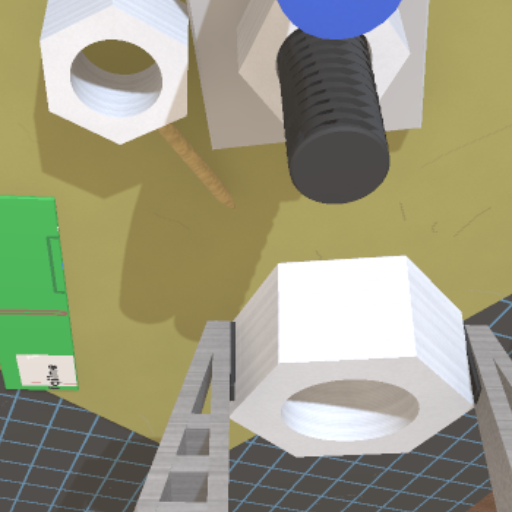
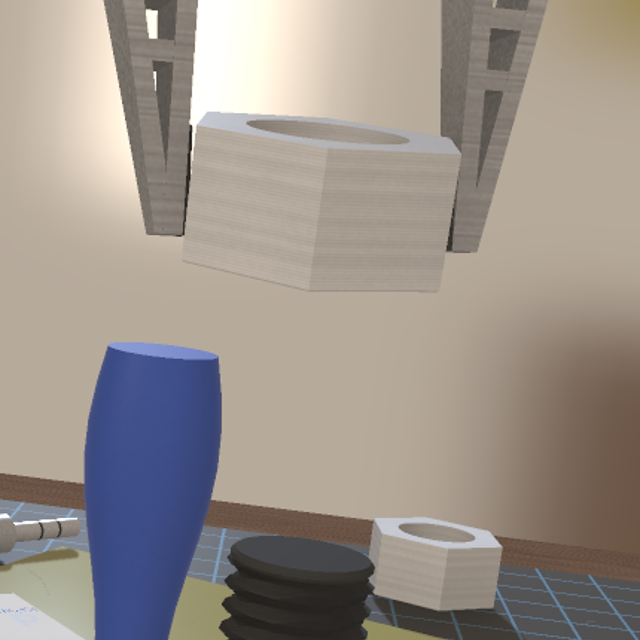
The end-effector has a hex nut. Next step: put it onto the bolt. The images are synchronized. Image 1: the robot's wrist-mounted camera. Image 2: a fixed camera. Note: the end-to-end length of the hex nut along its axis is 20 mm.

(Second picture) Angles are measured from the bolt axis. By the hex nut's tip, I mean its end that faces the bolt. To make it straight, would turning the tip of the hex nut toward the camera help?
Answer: Yes
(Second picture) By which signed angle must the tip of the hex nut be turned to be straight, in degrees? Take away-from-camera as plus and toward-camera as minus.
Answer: -8°
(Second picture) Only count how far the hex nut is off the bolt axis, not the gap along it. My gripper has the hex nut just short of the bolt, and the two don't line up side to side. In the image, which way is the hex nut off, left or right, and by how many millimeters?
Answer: Left, 5 mm
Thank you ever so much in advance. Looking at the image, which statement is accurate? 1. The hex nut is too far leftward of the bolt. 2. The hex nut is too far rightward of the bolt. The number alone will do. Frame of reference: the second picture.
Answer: 1
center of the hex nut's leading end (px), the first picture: (344, 317)
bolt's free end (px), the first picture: (339, 169)
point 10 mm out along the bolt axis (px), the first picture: (344, 198)
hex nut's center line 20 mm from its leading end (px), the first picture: (349, 410)
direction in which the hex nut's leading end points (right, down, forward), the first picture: [0.01, -0.85, 0.53]
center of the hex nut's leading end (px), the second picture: (309, 263)
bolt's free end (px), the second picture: (303, 553)
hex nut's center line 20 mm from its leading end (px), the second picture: (327, 134)
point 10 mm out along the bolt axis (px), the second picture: (310, 492)
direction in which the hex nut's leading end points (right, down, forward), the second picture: [-0.09, 0.95, 0.29]
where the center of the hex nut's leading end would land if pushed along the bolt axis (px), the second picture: (274, 548)
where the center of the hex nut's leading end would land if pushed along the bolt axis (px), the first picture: (323, 160)
